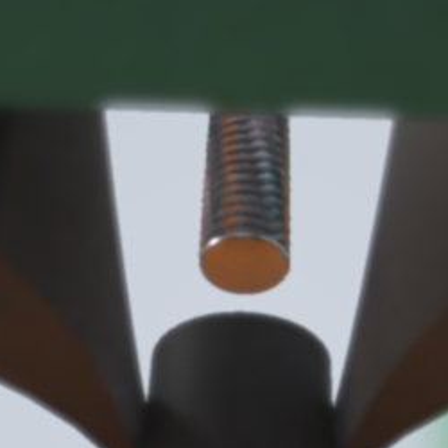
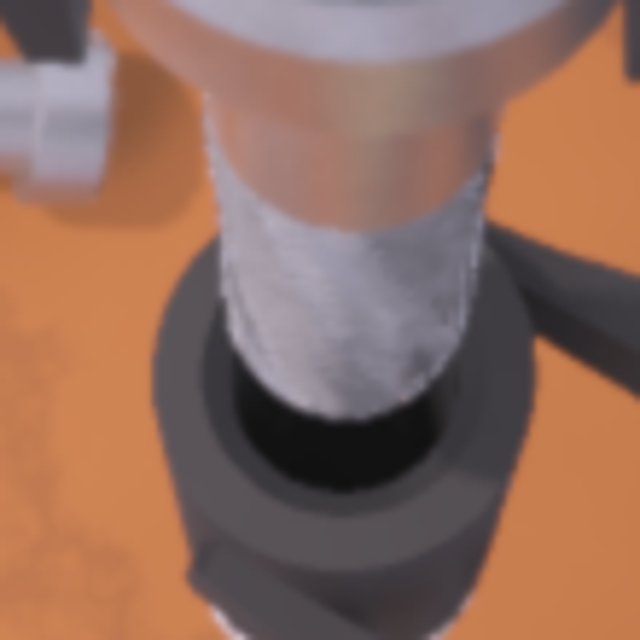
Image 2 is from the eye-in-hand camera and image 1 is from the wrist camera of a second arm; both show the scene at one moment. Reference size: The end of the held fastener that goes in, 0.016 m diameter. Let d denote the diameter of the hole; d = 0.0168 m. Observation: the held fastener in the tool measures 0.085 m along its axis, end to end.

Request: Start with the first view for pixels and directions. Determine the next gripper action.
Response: It's lined up and straight, so push it straight in.
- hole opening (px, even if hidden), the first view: [241, 366]
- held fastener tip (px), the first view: [244, 268]
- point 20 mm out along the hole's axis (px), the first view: [244, 267]
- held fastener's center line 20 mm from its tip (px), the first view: [247, 183]
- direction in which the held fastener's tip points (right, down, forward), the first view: [-0.02, 0.84, -0.55]
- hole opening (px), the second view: [344, 370]
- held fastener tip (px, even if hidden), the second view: [347, 301]
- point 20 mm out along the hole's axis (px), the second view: [347, 300]
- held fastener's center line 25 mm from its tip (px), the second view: [351, 191]
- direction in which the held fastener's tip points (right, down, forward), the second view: [-0.05, 0.44, 0.89]
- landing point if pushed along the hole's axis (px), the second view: [344, 370]
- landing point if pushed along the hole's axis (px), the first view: [241, 366]

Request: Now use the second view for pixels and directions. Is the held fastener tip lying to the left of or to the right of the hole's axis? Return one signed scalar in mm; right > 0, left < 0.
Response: 0.0
